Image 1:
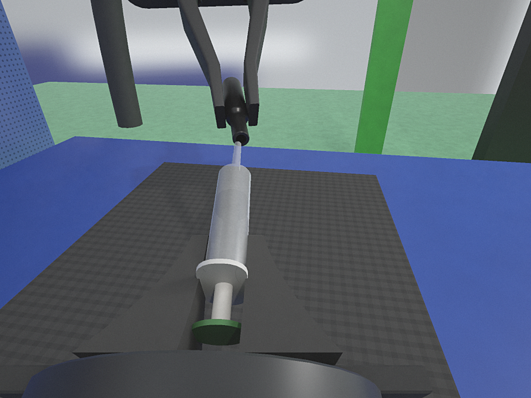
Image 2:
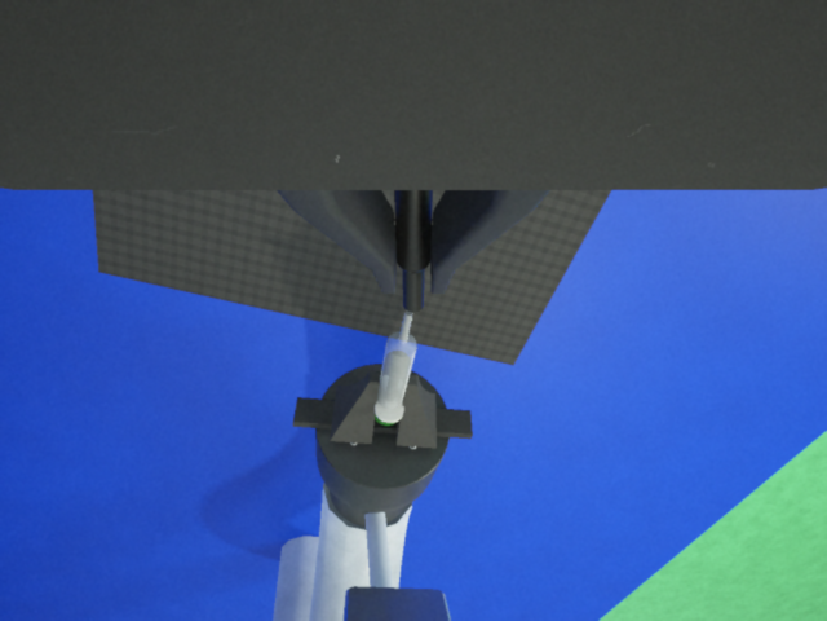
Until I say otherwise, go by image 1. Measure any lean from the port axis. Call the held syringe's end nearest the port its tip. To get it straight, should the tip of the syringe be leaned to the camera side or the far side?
Lean it 4.7° to the far side.

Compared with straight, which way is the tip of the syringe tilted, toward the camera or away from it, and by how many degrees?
Toward the camera, 4.7°

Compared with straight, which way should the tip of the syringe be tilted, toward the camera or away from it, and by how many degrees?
Away from the camera, 4.7°

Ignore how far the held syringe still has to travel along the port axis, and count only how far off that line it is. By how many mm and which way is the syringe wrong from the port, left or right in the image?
1.9 mm left

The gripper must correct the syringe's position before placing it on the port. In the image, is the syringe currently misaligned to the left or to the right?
To the left

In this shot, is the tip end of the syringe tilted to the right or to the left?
It's tilted to the right.

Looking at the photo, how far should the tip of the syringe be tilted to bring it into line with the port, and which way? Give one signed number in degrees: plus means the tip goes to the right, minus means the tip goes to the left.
-8.9°

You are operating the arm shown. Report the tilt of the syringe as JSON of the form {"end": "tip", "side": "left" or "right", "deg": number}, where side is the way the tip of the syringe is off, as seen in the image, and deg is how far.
{"end": "tip", "side": "right", "deg": 8.9}
